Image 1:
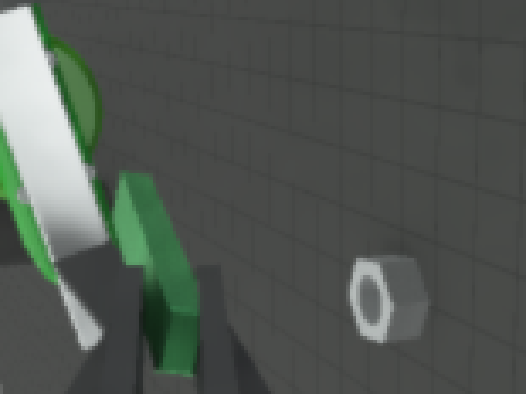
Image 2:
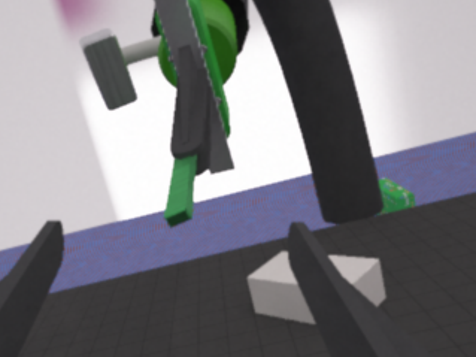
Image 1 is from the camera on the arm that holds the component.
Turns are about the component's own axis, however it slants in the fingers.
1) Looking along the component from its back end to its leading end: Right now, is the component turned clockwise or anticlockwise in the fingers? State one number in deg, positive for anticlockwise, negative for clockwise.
-10
